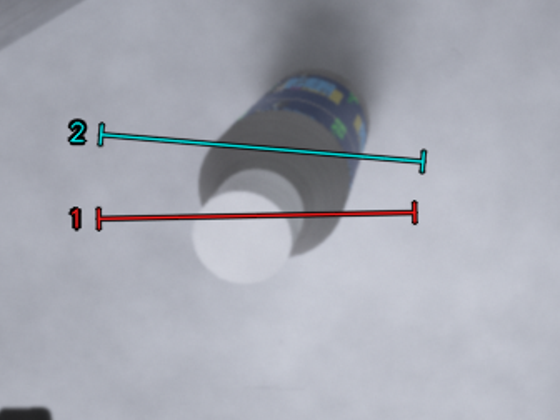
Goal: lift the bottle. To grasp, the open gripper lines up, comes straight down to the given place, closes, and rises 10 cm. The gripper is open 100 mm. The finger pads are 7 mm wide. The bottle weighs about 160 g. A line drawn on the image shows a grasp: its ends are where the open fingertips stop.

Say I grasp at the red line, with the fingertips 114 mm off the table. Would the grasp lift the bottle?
Yes.
